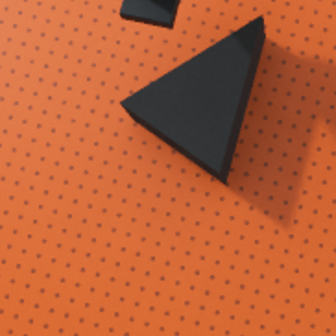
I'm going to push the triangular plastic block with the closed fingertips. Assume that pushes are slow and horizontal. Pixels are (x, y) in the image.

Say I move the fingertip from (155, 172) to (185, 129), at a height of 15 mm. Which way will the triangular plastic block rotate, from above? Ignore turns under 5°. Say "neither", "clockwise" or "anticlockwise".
neither
